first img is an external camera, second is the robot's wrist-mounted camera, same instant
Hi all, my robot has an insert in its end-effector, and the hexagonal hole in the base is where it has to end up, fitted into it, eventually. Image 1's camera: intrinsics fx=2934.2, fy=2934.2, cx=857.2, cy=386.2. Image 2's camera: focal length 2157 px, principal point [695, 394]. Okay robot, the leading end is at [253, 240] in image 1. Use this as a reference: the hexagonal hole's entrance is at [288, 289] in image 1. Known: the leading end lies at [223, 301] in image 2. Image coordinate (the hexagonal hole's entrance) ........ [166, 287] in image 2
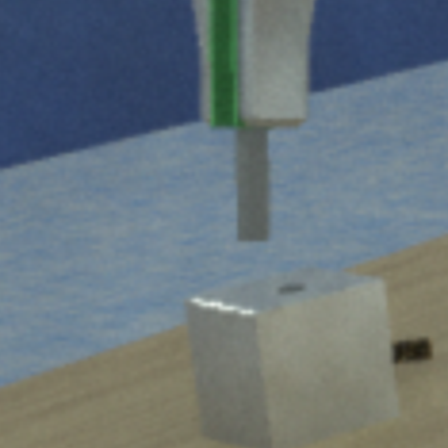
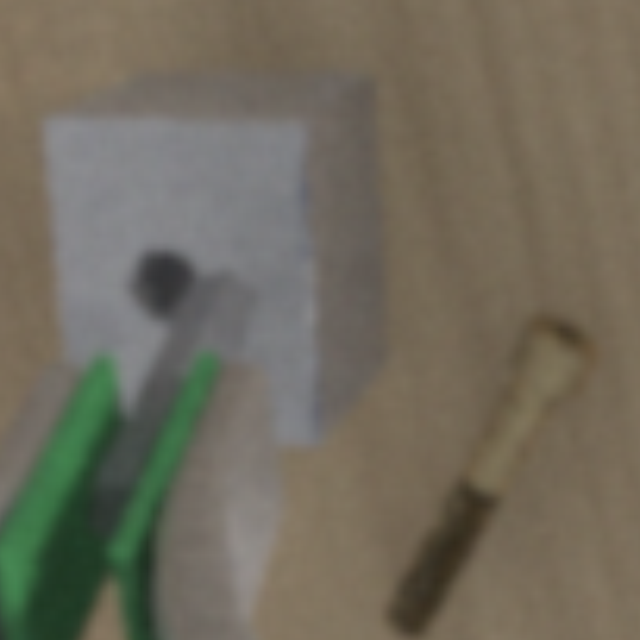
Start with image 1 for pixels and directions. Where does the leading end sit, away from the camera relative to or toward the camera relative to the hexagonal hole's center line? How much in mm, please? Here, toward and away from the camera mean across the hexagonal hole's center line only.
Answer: Away, 6.8 mm
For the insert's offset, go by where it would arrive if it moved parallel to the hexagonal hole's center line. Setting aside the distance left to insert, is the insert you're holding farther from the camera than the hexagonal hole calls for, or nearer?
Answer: Farther
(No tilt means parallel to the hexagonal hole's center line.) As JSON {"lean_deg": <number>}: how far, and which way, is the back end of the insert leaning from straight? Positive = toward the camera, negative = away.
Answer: {"lean_deg": -10.5}
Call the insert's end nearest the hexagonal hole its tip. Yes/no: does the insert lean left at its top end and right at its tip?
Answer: no
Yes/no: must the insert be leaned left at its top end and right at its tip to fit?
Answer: yes
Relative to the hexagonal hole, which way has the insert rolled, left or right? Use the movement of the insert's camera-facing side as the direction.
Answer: Right
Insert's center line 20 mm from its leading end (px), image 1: [252, 149]
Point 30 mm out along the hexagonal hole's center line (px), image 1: [271, 155]
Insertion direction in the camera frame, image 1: [0.07, 0.96, 0.26]
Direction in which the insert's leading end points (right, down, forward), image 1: [-0.01, 1.00, 0.06]
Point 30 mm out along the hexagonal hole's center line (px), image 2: [58, 370]
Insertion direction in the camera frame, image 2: [0.09, -0.30, 0.95]
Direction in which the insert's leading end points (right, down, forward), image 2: [0.00, -0.48, 0.88]
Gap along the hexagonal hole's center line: 10.4 mm
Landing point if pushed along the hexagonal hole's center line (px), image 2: [253, 275]
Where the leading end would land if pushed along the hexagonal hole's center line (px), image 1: [258, 286]
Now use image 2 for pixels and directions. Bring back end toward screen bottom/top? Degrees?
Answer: Toward screen top, 11.5°
